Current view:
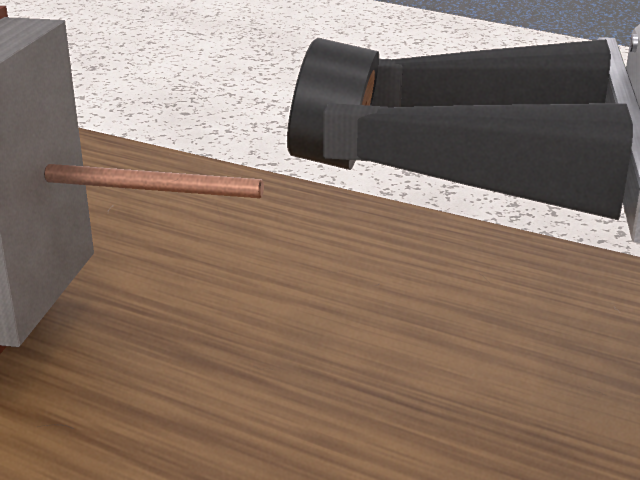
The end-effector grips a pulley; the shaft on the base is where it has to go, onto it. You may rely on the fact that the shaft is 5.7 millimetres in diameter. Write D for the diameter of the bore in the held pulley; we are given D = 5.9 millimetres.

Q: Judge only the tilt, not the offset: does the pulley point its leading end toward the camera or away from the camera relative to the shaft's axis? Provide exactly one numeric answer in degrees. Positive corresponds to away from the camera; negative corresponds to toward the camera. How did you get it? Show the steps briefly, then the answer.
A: Leading end at (302, 96)
10 mm back along its center line: (336, 104)
If it were straight, that would be at (337, 98)
The difference has a component of 0.1 px away from the camera
At about 0.53 px/mm, that's 0.1 / 0.53 = 0.2 mm
Its back end leans asin(0.2 / 10) = 1° that way, so its leading end points toward the camera
So: -1
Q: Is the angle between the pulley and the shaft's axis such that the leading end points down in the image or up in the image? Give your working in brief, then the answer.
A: Leading end at (302, 96)
10 mm back along its center line: (336, 104)
If it were straight, that would be at (337, 98)
The difference has a component of 5.8 px down in the image
At about 3.51 px/mm, that's 5.8 / 3.51 = 1.7 mm
Its back end leans asin(1.7 / 10) = 10° that way, so its leading end points up in the image
So: up
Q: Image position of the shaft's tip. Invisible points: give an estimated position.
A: (262, 188)
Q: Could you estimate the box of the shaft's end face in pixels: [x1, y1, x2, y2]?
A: [260, 181, 263, 196]
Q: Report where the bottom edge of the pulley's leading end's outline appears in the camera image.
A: (289, 155)
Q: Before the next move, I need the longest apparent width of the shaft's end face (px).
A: 16 px
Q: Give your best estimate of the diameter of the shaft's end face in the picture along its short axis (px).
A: 3 px
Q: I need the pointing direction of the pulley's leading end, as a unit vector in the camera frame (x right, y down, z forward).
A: [-0.96, -0.24, 0.11]
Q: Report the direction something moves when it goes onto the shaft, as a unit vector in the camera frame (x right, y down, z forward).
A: [-0.99, -0.08, 0.15]
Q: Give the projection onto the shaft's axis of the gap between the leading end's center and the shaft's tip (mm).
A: 10.3 mm
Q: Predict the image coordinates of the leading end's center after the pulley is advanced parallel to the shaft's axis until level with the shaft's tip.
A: (268, 94)
